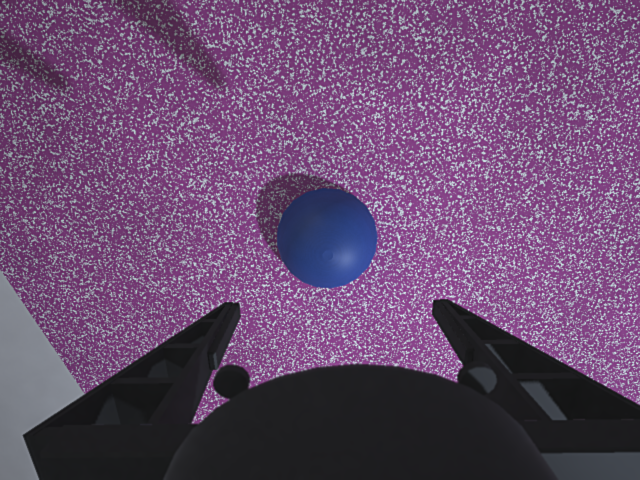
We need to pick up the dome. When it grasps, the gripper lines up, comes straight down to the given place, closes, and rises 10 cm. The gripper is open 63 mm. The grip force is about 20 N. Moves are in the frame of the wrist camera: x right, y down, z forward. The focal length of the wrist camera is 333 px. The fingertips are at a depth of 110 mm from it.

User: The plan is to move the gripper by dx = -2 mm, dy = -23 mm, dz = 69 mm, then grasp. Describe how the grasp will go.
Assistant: It slips out of the fingers as they lift.
